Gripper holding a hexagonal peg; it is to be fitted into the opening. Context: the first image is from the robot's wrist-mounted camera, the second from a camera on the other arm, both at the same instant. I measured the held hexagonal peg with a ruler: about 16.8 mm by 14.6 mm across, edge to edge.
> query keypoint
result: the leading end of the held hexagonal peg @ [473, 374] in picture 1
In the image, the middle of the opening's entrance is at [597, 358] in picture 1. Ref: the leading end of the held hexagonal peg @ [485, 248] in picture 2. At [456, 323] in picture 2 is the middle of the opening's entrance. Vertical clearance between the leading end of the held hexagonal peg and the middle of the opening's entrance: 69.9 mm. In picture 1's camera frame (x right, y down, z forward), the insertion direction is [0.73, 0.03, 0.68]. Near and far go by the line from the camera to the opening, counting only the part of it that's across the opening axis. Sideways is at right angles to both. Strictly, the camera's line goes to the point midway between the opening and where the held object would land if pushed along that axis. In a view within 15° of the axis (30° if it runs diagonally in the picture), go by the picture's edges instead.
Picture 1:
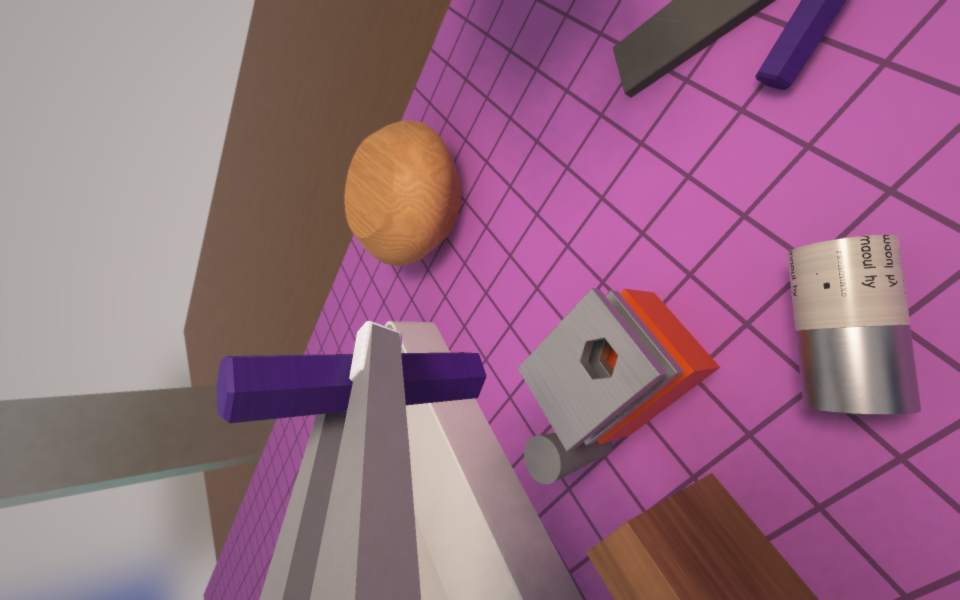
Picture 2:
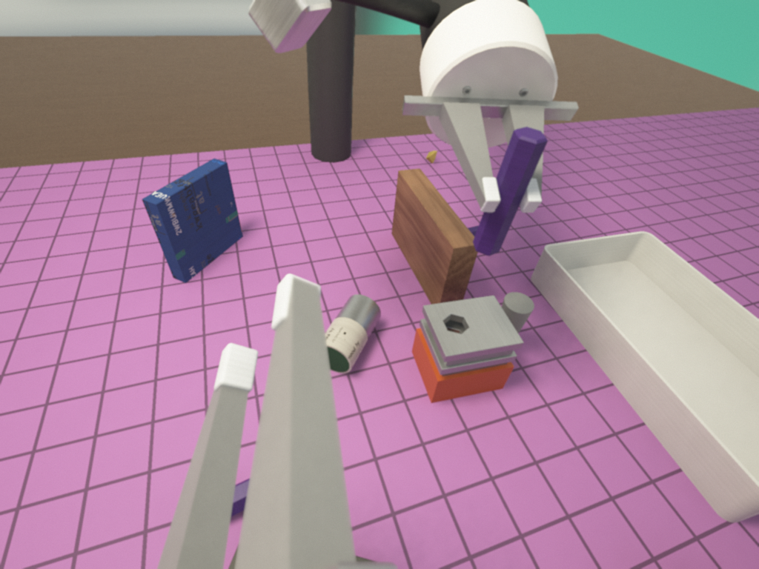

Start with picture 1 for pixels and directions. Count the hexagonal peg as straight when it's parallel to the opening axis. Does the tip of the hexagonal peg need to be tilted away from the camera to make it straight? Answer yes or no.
yes
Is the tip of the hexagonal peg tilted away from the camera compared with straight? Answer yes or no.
no
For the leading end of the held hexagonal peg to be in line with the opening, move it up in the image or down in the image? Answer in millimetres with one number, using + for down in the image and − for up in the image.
-2
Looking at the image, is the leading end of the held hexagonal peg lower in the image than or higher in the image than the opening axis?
Lower
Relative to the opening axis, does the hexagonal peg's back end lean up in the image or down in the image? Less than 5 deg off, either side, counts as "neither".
neither
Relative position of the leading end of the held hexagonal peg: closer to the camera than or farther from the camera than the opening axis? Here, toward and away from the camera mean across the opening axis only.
Farther
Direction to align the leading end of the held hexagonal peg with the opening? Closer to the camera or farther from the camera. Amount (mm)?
3 mm closer
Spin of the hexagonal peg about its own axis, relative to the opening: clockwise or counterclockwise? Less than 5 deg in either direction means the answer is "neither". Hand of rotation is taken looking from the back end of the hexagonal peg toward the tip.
Clockwise
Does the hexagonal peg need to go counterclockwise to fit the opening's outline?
Yes
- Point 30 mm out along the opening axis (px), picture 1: [555, 362]
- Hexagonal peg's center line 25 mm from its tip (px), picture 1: [407, 378]
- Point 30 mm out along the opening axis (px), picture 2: [465, 294]
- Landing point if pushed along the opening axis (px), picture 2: [461, 322]
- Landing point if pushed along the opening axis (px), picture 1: [591, 364]
